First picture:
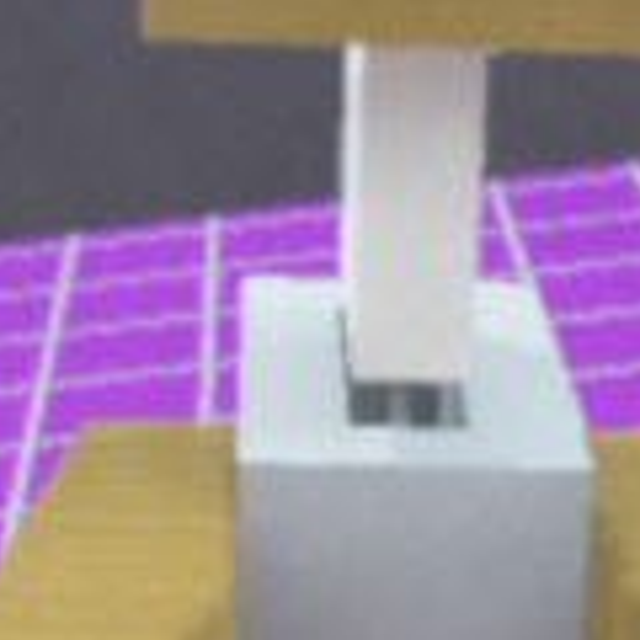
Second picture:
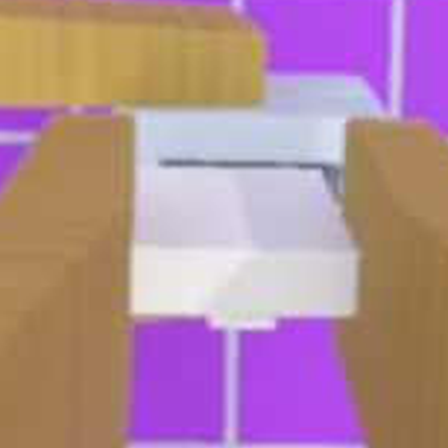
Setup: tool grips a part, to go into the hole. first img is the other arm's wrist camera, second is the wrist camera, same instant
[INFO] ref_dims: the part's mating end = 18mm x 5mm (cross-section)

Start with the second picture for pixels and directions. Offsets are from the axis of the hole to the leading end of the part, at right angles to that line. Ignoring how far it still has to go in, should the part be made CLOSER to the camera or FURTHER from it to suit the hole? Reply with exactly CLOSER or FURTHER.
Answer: FURTHER
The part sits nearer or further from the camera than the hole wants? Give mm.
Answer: Nearer, 1 mm.
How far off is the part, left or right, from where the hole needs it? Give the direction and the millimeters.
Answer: 2 mm left
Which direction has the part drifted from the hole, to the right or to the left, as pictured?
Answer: It has drifted to the left.
